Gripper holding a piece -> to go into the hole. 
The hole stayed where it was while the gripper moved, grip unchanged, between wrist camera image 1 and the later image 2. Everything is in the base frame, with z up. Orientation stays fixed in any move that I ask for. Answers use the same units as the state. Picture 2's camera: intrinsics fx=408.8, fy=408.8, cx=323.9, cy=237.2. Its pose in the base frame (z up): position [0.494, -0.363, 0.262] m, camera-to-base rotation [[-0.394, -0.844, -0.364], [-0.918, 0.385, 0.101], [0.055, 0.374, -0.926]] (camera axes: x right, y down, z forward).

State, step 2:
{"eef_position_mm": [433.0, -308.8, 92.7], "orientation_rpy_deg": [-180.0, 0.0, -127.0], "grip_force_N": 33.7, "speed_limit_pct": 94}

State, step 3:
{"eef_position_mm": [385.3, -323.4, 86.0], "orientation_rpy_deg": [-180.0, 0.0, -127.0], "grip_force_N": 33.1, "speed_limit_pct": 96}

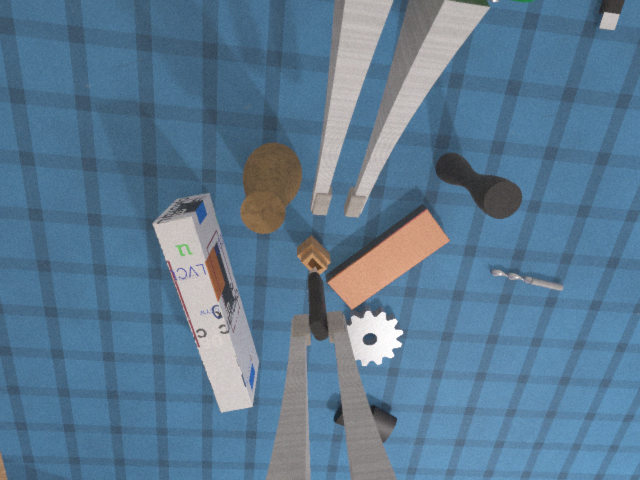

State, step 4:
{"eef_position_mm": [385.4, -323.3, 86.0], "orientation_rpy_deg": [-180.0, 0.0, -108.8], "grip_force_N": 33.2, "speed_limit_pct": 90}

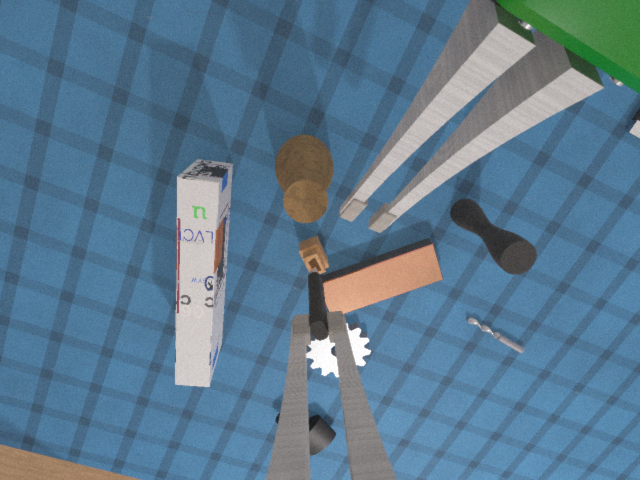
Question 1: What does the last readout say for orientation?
[-180.0, 0.0, -108.8]

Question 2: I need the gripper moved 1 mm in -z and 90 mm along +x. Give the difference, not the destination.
[90.0, 0.0, -1.0]
